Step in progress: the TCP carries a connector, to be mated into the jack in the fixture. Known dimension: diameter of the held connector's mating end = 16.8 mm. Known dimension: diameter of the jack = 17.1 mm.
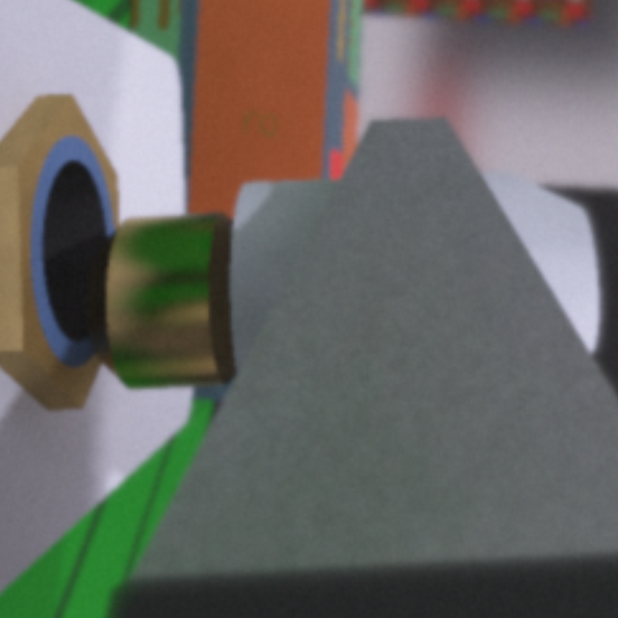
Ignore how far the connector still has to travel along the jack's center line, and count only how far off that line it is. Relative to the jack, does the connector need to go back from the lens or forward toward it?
Forward toward the lens, 4 mm.
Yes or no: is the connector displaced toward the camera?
No
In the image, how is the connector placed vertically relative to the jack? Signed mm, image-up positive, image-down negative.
-5 mm
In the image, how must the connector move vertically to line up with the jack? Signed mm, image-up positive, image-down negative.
+5 mm
